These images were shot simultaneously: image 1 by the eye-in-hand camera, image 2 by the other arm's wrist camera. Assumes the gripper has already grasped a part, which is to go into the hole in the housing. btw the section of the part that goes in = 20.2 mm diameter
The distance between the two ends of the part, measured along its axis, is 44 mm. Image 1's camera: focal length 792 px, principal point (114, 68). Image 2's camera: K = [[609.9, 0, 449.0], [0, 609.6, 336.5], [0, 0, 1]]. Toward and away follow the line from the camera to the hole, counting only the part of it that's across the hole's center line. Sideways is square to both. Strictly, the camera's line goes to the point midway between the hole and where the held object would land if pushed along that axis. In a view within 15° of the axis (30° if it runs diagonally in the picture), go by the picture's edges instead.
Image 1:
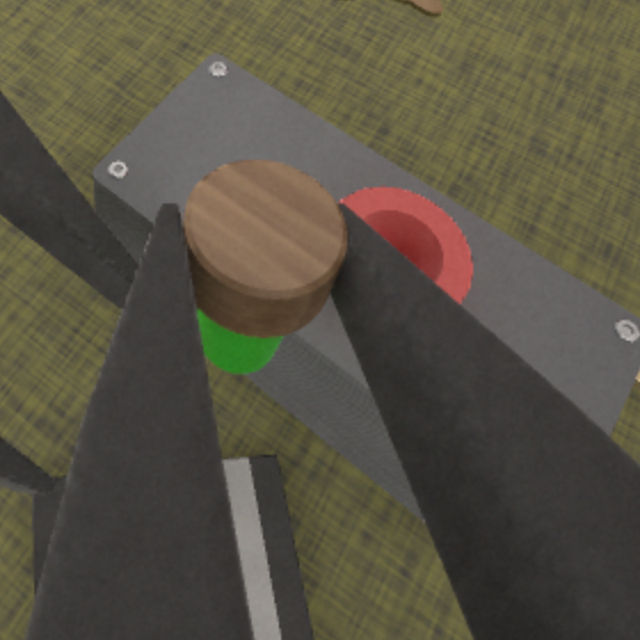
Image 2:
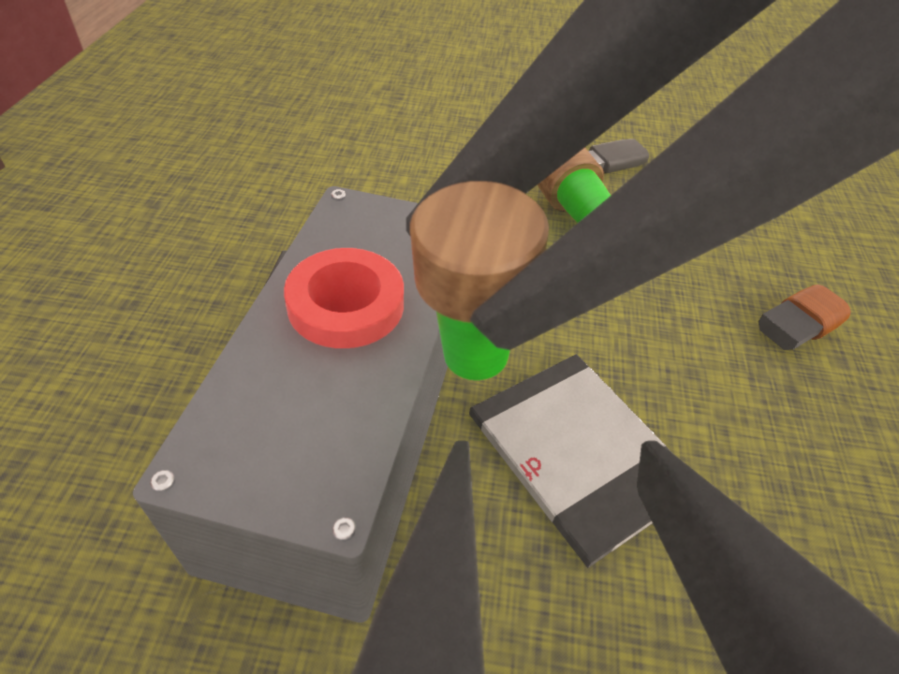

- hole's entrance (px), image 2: (344, 286)
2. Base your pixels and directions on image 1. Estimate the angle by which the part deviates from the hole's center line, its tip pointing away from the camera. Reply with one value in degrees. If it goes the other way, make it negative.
-5
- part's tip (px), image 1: (236, 335)
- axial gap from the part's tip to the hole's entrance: 3 mm
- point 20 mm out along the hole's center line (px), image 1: (423, 209)
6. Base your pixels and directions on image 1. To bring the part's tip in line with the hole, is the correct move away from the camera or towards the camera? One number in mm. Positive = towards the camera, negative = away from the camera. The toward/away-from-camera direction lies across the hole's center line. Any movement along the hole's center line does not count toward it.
-39
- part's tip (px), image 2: (476, 353)
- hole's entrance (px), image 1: (397, 250)
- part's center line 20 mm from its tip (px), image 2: (477, 302)
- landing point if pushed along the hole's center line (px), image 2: (475, 361)
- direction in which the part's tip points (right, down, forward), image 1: [0.00, 0.69, 0.72]
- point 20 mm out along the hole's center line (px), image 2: (339, 231)
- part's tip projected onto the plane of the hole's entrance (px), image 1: (235, 340)
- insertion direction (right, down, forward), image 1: [0.01, 0.62, 0.79]
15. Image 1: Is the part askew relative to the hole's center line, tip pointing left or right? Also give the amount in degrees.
3° right
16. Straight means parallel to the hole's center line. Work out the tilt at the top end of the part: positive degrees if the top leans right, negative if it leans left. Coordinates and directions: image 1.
-3°
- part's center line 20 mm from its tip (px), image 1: (248, 290)
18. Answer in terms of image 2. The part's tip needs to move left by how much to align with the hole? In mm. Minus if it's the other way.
36
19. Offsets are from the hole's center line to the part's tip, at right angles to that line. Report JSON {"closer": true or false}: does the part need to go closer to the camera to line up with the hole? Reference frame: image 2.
{"closer": false}
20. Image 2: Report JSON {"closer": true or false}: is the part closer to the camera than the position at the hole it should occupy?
{"closer": true}
